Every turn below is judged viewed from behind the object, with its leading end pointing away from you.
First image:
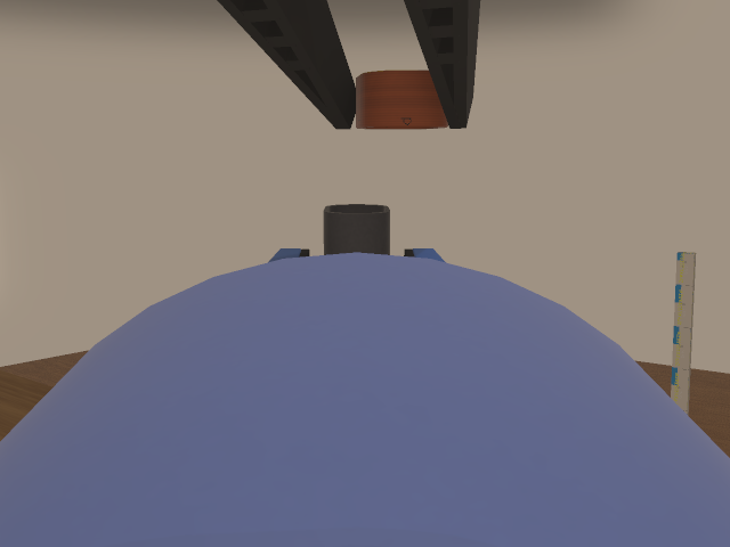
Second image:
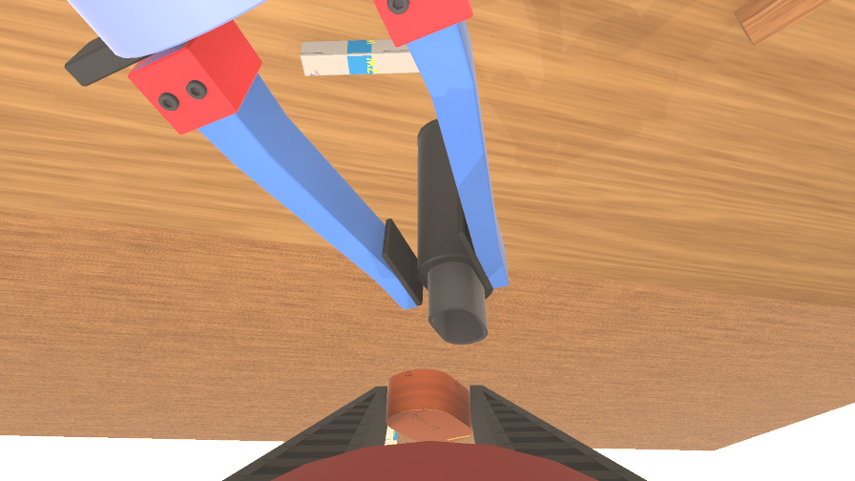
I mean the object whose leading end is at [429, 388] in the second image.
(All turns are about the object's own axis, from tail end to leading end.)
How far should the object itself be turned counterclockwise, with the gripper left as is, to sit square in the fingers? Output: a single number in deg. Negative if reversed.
-30

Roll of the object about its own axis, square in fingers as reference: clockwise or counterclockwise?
counterclockwise

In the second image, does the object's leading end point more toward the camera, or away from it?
away
